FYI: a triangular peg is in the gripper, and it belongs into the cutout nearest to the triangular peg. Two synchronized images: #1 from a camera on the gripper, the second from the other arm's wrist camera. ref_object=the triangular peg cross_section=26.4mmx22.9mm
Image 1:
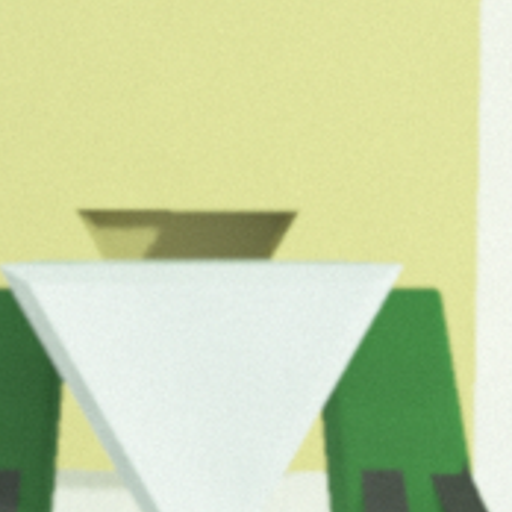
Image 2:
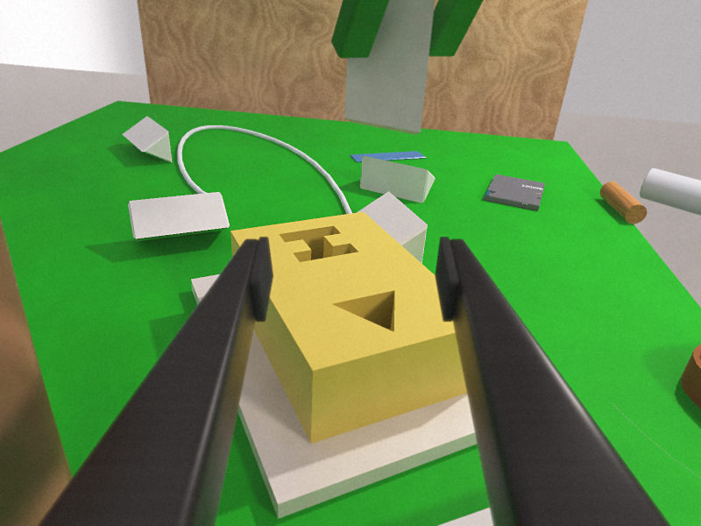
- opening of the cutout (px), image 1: (186, 274)
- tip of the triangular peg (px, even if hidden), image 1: (185, 345)
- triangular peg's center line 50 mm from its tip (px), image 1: (200, 379)
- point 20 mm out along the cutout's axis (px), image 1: (186, 286)
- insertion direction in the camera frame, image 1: [0.00, -0.04, 1.00]
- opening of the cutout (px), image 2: (373, 307)
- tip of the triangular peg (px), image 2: (393, 125)
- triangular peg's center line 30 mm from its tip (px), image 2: (402, 18)
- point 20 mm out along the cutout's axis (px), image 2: (377, 261)
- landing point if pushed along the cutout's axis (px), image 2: (375, 310)
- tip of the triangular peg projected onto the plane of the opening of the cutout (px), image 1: (186, 288)

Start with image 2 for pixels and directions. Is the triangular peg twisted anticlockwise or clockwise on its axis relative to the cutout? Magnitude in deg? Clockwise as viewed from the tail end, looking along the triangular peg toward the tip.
anticlockwise, 0.5 deg

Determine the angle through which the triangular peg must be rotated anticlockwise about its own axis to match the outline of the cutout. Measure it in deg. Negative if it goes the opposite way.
-0.5

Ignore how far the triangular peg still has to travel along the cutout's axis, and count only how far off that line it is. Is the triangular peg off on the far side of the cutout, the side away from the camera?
No

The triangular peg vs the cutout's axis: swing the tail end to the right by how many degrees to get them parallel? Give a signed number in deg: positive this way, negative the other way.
+0.6

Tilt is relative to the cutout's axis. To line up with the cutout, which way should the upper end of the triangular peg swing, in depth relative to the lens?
Toward the lens

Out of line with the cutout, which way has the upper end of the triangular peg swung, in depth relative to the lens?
Away from the lens

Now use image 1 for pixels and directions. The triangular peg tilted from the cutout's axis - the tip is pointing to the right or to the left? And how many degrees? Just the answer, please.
left, 1.2 deg

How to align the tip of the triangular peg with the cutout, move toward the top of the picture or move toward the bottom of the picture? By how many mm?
up, 1.6 mm

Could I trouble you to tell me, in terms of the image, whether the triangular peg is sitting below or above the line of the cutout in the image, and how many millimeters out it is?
Below, 1.6 mm
